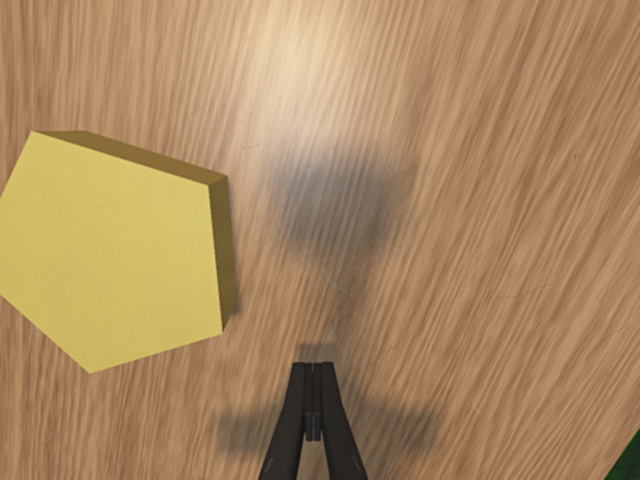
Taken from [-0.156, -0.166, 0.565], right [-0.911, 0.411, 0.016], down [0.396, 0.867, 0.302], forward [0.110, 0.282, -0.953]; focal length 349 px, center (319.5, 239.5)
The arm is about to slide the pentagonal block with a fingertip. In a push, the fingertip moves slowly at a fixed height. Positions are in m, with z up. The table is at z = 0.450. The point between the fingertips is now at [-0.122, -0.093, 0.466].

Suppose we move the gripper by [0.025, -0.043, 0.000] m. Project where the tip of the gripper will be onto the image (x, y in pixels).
[184, 299]

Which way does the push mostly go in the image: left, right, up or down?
left

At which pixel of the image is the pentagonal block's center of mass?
[126, 252]

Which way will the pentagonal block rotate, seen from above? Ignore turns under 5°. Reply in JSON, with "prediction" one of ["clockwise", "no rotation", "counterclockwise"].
{"prediction": "no rotation"}

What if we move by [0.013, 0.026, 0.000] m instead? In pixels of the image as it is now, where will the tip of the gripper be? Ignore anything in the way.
[312, 442]

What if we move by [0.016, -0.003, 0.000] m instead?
[267, 386]

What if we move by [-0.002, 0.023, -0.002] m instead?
[344, 419]

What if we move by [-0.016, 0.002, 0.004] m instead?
[360, 372]

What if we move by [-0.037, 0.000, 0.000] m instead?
[416, 335]
